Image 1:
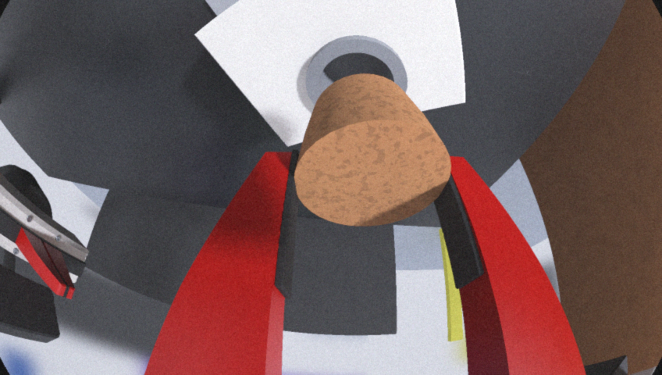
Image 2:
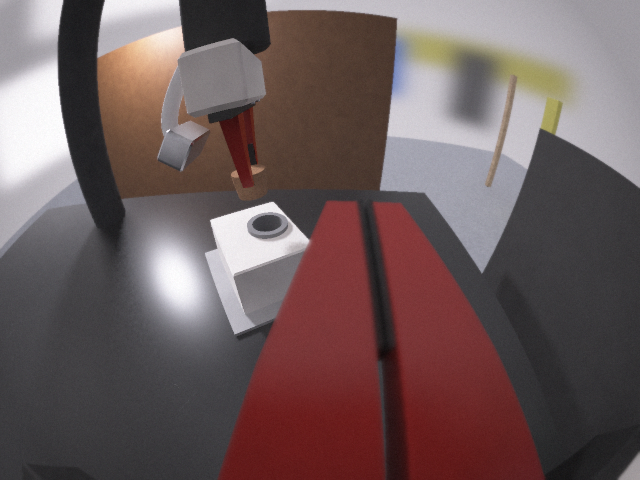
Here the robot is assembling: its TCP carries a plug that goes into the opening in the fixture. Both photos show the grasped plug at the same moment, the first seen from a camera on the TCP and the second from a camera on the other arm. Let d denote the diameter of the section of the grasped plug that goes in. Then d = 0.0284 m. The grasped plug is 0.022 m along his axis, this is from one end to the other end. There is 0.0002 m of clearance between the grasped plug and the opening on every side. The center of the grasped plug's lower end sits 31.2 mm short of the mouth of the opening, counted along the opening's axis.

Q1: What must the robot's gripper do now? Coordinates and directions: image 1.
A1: Tilt the plug's rear end 4.0 degrees to the left and 6.0 degrees away from the viewer, pivoting on its leading end. Shift the plug 1.2 mm to the left and 9.4 mm away from the viewer. Then guide it straight in.
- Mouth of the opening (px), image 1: (356,86)
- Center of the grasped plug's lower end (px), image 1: (362,119)
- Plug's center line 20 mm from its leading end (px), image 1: (373,178)
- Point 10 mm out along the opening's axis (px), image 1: (357,101)
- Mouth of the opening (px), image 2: (267,222)
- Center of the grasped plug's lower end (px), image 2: (253,194)
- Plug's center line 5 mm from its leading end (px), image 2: (252,188)
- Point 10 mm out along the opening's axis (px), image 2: (266,213)
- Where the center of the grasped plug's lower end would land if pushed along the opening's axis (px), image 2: (257,223)
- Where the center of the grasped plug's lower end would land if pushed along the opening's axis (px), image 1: (358,64)

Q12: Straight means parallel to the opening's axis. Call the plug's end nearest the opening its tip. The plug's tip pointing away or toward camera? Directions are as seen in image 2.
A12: toward

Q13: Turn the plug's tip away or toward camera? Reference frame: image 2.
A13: away

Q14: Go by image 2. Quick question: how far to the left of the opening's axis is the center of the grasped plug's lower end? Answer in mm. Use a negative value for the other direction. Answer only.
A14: +9.4

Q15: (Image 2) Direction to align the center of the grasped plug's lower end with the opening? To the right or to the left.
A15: Right
